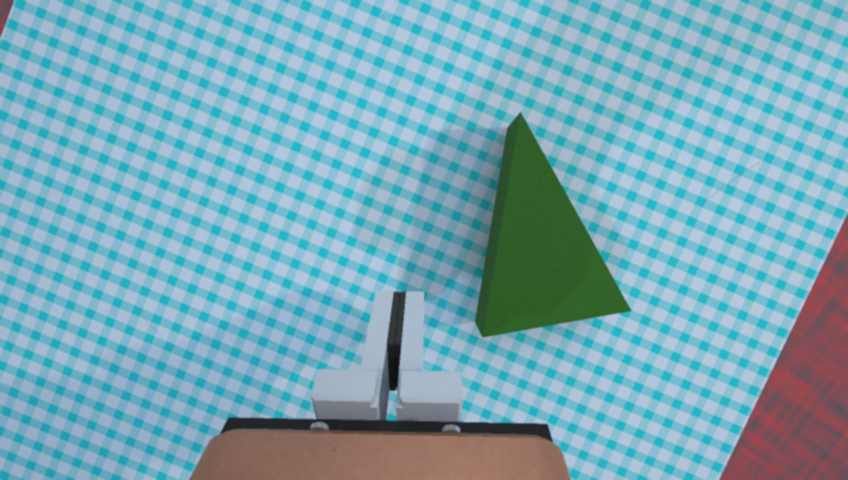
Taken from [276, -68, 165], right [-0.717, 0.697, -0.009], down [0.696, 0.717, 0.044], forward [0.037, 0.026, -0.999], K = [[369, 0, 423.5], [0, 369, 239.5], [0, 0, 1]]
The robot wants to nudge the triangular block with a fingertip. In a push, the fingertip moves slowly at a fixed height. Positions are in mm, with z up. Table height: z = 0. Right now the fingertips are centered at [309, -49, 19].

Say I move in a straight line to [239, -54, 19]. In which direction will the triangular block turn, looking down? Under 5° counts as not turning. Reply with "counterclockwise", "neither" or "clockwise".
clockwise

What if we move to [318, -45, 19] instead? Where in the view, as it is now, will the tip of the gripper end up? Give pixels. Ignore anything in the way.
[390, 336]
